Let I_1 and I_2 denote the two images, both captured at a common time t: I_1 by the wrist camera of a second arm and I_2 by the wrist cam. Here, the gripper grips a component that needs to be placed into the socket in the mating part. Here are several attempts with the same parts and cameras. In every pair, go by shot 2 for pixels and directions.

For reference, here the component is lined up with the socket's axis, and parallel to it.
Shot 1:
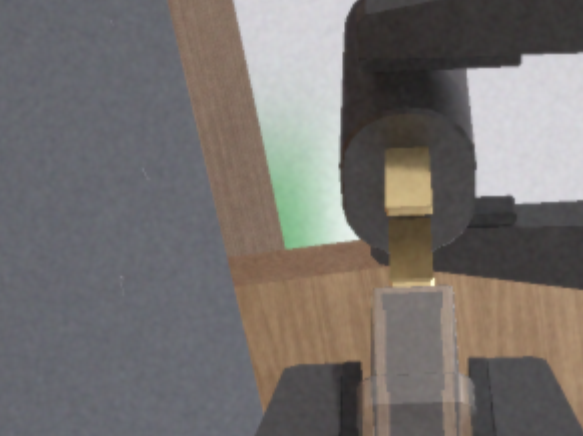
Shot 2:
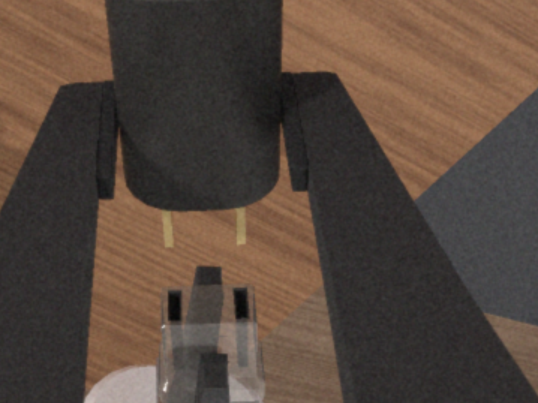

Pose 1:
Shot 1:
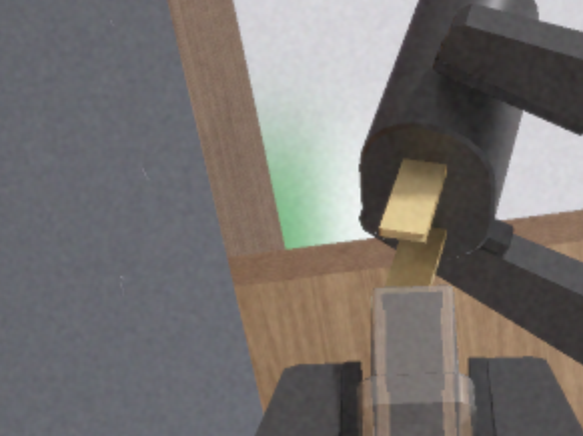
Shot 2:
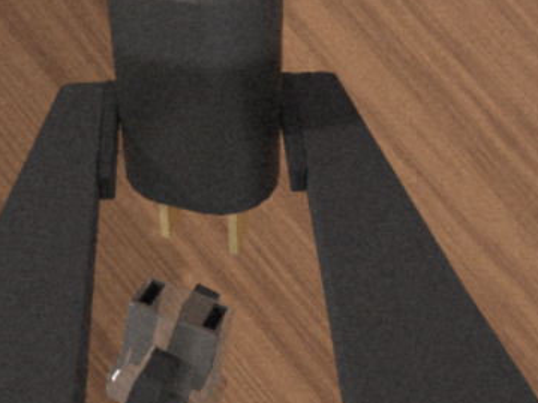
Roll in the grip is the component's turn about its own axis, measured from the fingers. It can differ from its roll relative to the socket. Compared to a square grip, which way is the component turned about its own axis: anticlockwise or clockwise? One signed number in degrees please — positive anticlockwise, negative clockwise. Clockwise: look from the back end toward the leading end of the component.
-21
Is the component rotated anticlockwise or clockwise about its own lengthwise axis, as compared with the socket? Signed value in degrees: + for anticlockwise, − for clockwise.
1
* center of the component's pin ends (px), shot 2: (204, 234)
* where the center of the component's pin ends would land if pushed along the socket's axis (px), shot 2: (190, 302)
